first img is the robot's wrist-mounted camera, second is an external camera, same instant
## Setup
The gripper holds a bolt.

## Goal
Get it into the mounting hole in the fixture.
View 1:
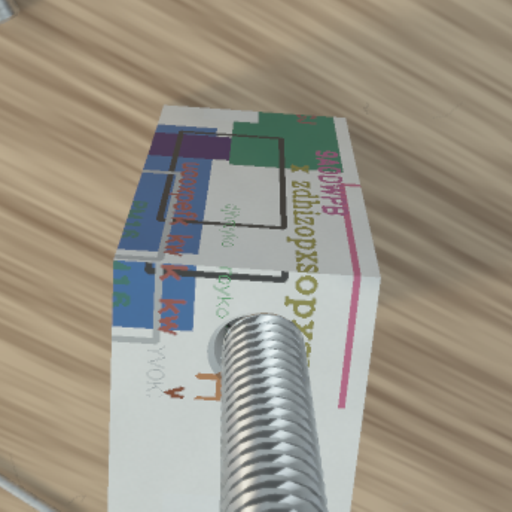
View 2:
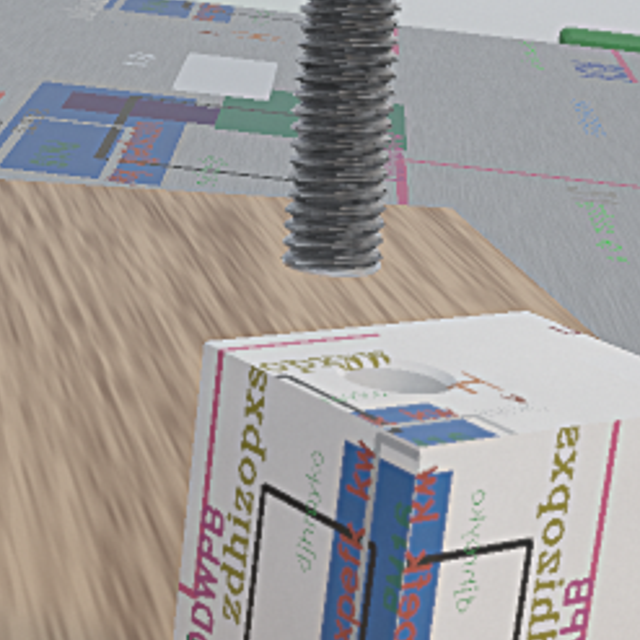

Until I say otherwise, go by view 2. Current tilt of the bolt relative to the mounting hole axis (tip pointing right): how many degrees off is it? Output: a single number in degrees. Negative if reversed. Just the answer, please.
2
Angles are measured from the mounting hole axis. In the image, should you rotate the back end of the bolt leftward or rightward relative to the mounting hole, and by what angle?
Rightward, 2°
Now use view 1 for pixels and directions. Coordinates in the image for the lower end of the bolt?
[263, 346]
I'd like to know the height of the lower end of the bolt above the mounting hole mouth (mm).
14.1
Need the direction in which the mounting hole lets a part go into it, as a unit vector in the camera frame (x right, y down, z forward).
[0.00, -0.31, 0.95]
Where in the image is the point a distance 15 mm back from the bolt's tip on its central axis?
[267, 418]
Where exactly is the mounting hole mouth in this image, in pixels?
[253, 353]
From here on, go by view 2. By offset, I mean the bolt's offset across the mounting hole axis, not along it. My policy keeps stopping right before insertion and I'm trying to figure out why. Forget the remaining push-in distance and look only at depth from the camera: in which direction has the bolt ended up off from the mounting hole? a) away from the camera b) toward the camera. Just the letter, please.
b
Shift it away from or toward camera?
Away
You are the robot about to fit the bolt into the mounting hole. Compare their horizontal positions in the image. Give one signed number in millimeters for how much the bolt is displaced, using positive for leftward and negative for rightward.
+9.3 mm
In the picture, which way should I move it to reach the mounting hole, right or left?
right
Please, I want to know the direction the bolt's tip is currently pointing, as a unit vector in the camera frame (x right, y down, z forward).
[-0.07, 0.96, 0.27]
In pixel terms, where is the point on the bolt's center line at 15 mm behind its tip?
[340, 139]
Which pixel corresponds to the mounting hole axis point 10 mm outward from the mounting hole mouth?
[406, 296]
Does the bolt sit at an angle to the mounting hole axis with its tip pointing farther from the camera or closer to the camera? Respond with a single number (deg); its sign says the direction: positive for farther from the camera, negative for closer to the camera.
-1
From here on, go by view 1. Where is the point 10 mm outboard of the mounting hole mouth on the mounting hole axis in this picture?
[251, 394]
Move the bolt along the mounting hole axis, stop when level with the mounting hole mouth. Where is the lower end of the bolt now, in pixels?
[263, 291]
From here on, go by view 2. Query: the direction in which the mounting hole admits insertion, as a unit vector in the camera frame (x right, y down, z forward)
[-0.11, 0.95, 0.30]
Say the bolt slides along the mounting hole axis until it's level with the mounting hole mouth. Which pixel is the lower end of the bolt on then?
[317, 381]
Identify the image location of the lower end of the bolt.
[331, 266]
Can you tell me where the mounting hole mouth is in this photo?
[396, 375]
